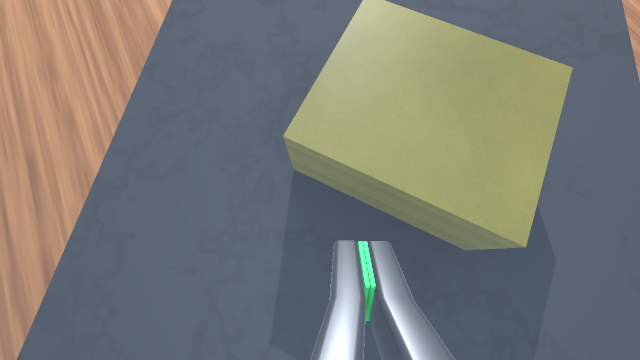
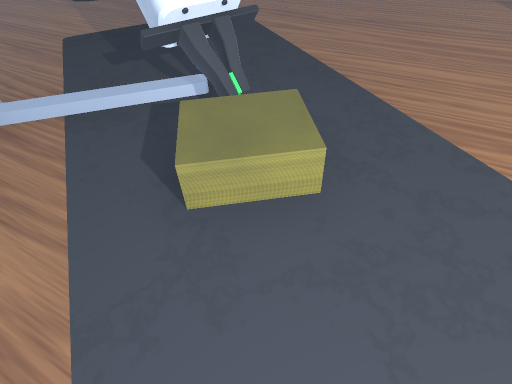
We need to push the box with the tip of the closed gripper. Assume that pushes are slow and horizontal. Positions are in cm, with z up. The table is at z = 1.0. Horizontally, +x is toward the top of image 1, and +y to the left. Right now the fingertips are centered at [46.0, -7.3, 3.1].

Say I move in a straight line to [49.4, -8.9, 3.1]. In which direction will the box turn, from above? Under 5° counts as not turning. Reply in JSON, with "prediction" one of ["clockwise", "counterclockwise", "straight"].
{"prediction": "straight"}

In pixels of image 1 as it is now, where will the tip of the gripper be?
[395, 171]

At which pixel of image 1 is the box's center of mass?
[416, 124]
